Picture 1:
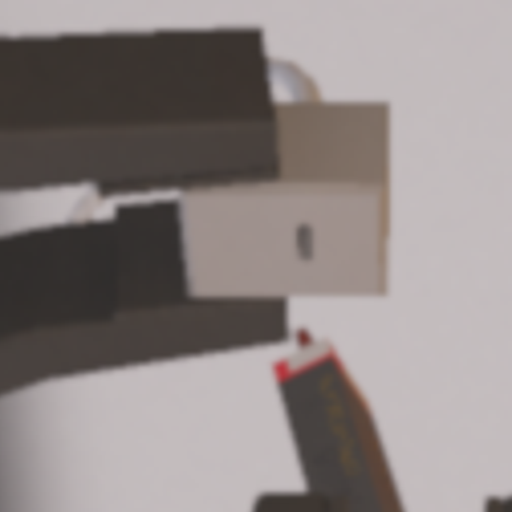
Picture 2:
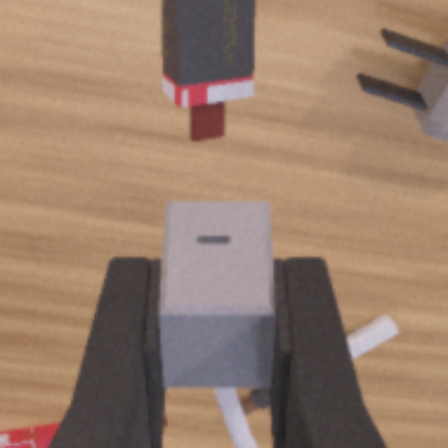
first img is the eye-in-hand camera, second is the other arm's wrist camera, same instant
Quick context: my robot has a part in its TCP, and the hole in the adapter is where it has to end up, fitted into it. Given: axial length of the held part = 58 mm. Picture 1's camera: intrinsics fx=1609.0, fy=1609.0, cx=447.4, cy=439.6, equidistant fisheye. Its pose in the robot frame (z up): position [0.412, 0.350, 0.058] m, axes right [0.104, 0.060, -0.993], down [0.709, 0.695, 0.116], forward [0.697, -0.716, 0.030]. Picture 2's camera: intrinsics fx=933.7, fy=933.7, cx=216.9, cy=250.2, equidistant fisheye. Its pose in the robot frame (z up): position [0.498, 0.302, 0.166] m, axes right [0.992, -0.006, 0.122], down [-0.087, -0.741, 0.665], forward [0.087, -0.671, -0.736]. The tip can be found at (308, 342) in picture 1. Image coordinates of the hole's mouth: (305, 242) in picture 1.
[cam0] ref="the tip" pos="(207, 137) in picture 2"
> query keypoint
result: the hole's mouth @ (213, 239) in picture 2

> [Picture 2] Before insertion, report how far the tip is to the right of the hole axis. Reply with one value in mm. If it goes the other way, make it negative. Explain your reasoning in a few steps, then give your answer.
Tip at (207, 137), hole at (213, 239)
Gap along the axis ≈ 16.1 mm
Pushed straight in, it lands at (208, 233)
Its miss has a component of 4.9 px left
Scale that way ≈ 7.55 px/mm
Offset = 4.9 / 7.55 = 0.6 mm
Answer: -0.6
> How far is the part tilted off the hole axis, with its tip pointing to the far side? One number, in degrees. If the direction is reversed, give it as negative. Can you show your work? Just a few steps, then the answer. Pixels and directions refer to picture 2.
If it were straight, the part would be seen about 52° from end-on
It's seen about 66° from end-on
Its rear end leans 66 - 52 = 14° to the far side, so its tip points to the near side
Answer: -14
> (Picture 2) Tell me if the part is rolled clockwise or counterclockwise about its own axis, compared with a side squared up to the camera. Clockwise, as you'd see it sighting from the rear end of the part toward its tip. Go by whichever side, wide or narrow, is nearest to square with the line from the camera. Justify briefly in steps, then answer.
Across its tip, its midline runs from (190, 140) to (224, 134)
Square to the camera, that would run from (189, 137) to (225, 137)
So it's rolled about 23° counterclockwise
Answer: counterclockwise
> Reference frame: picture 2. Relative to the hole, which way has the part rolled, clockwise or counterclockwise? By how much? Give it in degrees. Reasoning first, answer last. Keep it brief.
Across its tip, its midline runs from (190, 140) to (224, 134)
Matched to the hole, that would run from (189, 137) to (225, 137)
So it's rolled about 23° counterclockwise
Answer: counterclockwise, 23°
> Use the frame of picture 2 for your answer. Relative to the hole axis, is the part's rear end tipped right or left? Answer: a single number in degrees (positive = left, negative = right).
0
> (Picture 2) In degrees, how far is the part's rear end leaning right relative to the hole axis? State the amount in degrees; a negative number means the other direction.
0
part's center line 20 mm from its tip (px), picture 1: (355, 494)
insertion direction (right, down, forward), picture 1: [-0.01, -0.70, 0.71]
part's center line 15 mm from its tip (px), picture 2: (207, 18)
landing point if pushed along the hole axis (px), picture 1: (317, 237)
